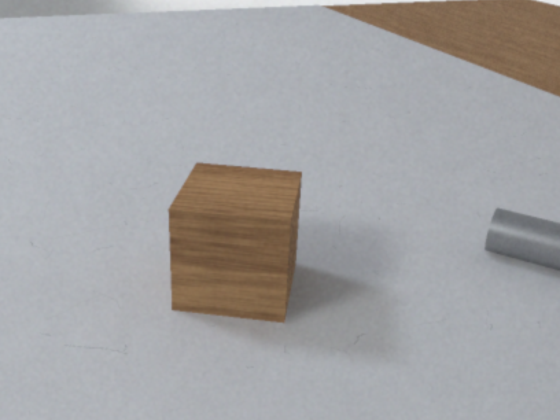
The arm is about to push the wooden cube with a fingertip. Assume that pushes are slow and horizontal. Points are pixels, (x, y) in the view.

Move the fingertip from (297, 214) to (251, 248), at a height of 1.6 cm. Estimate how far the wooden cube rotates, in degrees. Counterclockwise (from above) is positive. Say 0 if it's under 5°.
0
